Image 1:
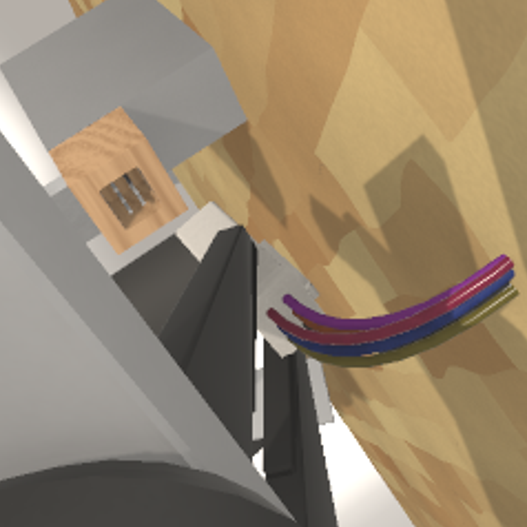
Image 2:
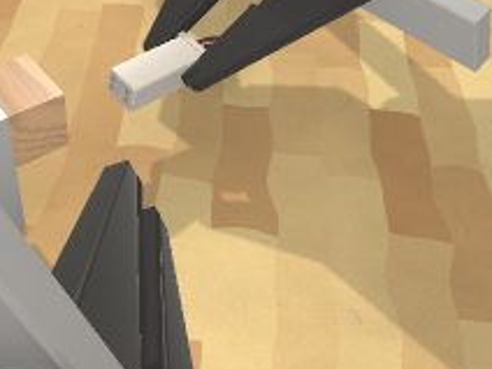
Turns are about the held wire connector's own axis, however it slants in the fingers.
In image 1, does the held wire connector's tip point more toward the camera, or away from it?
away
